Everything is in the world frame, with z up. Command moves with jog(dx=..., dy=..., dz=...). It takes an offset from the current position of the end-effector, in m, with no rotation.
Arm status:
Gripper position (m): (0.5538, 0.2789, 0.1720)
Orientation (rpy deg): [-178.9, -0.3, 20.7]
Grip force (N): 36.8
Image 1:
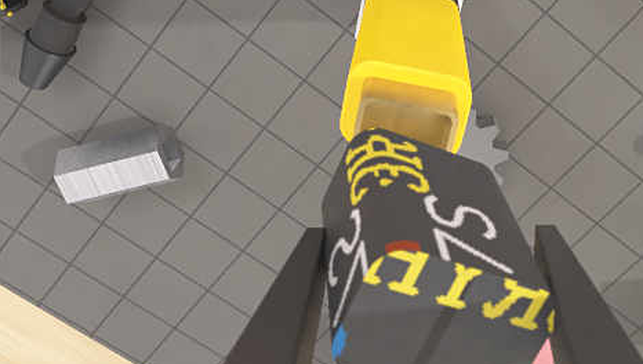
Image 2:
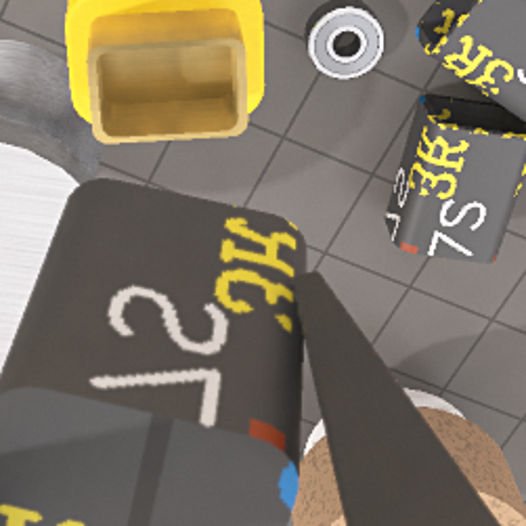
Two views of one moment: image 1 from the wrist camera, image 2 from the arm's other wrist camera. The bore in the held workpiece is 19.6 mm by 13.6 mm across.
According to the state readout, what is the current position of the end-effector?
(0.5538, 0.2789, 0.1720)
